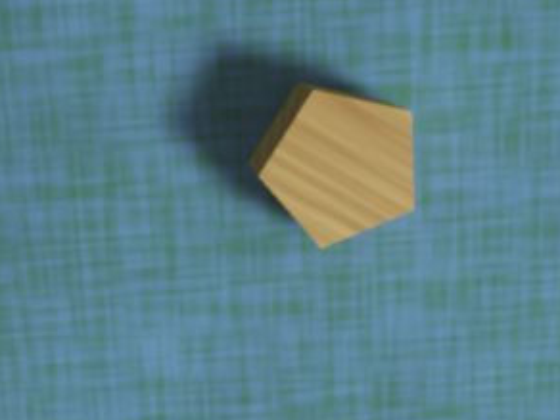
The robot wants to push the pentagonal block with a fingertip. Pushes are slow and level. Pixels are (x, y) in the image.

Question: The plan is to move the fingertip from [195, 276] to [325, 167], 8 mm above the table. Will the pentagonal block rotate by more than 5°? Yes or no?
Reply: No
